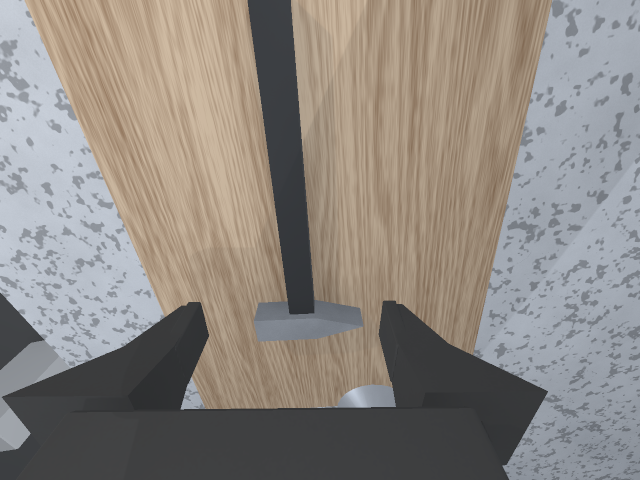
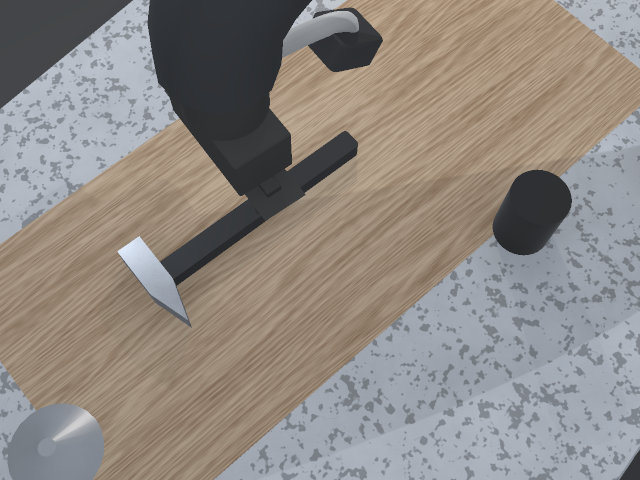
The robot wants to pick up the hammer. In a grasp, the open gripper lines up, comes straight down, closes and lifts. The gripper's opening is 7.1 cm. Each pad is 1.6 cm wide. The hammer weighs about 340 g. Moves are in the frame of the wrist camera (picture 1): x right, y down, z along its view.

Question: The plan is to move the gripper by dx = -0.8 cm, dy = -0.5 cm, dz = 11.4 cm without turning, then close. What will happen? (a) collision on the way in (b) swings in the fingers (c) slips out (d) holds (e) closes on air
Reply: d
